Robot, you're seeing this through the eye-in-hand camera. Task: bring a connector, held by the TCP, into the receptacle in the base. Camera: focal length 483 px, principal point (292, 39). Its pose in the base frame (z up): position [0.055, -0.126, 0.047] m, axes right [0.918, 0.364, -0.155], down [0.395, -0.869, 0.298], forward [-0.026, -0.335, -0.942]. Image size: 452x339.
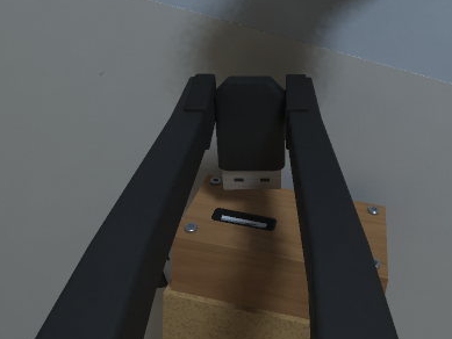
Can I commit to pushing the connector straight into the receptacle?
Not yet. Swing the connector's tail end 5.2 degrees right and 6.9 degrees away from the camera, pivoting on its tip. Turn it 10.3 degrees clockwise, as seen from its tail end. Shift the connector 0.2 cm left and 0.5 cm towards the camera. Then guide it straight in.
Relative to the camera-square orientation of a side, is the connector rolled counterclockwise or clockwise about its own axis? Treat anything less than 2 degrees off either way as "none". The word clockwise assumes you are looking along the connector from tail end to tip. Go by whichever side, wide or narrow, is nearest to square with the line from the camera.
Clockwise
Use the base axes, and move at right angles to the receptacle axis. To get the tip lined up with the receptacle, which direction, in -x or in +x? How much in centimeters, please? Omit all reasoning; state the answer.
-x, 0.1 cm
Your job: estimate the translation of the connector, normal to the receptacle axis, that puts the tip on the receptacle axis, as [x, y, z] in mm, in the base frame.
[-1.3, -0.4, 5.5]
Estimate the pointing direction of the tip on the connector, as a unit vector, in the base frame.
[0.33, -0.93, -0.14]
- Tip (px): (252, 185)
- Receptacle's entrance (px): (244, 219)
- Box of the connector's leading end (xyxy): [223, 180, 281, 190]
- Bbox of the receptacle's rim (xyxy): [213, 209, 274, 229]
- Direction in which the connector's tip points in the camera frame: [-0.01, 0.90, 0.43]
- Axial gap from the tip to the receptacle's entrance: 1.3 cm
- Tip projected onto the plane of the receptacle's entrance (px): (250, 211)
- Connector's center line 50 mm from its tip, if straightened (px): (262, 76)
